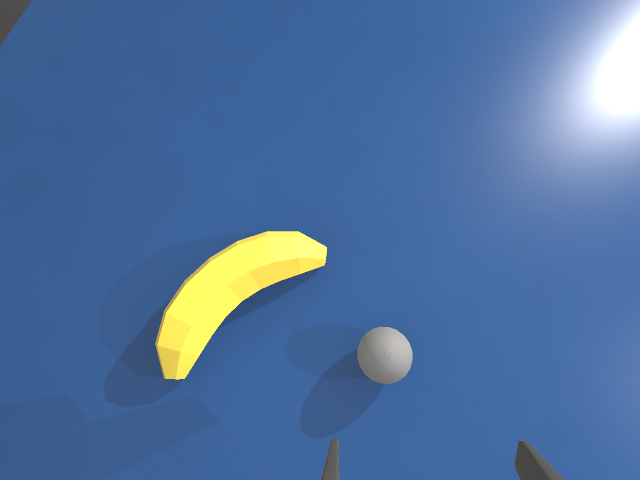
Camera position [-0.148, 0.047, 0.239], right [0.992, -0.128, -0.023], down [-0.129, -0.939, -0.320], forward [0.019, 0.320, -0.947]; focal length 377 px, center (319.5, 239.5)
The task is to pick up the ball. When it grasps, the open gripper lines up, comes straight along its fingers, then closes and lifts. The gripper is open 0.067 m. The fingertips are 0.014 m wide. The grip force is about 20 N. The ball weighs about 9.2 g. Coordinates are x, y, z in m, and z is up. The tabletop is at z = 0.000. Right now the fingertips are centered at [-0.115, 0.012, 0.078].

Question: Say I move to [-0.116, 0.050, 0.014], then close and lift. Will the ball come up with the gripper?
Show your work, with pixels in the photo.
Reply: Open fingertips: [325, 354] and [443, 355]
Their height above the table: 0.014 m
Way in: clear.
The fingers overlap it by 0.016 m from their tips.
Width at the pads: 0.030 m
Once gripped, the pads press on it head-on.
Weight: about 9.2 g
Center of mass: [384, 354]
The pads can hold that.
Answer: Yes.

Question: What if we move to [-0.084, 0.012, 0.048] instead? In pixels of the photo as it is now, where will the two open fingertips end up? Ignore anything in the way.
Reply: [404, 427] and [553, 429]

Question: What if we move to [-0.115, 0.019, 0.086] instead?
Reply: [336, 436] and [522, 438]

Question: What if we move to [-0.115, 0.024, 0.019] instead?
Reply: [332, 403] and [458, 405]

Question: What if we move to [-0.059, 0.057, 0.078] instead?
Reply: [455, 313] and [618, 314]

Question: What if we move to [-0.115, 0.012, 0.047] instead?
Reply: [336, 436] and [484, 438]
